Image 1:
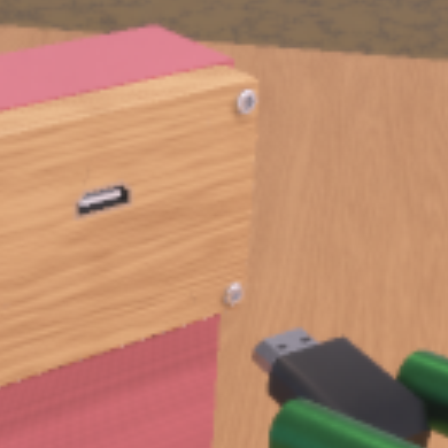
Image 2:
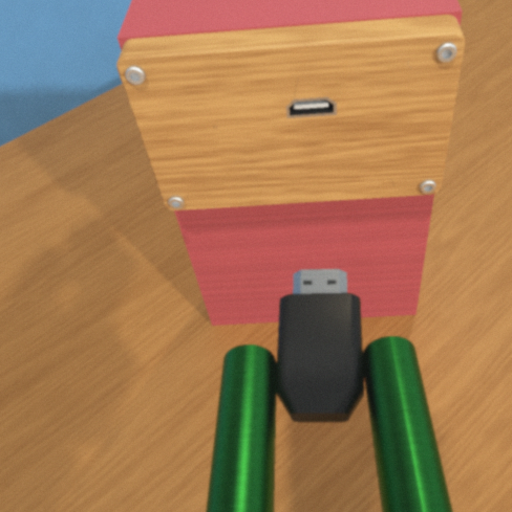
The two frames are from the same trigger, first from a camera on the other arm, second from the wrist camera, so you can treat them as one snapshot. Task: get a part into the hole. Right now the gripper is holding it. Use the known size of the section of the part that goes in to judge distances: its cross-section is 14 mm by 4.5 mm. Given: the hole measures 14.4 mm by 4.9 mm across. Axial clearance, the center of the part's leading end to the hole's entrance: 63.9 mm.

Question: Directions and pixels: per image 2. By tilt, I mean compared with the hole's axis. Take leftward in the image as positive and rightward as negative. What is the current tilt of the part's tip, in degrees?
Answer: -2°
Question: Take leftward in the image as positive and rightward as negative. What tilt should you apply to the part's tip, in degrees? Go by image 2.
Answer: 2°
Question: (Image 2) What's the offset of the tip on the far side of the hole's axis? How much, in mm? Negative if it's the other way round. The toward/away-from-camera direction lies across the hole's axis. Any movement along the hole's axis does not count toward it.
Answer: 8
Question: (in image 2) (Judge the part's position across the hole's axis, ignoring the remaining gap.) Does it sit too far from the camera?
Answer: Yes.
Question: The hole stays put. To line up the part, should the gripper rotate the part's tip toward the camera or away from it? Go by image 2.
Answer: Rotate the tip 7° away from the camera.
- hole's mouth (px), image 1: (103, 199)
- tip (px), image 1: (279, 341)
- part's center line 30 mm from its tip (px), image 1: (372, 423)
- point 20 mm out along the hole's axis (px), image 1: (154, 229)
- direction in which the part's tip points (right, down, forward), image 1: [-0.56, -0.58, 0.60]
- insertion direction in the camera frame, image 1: [-0.60, -0.46, 0.65]
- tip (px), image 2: (320, 273)
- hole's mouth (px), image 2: (311, 107)
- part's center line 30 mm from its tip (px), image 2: (320, 380)
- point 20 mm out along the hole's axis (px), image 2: (313, 145)
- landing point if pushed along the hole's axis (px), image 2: (312, 129)
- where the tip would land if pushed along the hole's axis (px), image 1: (103, 231)
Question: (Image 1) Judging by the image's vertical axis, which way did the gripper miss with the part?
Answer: Down
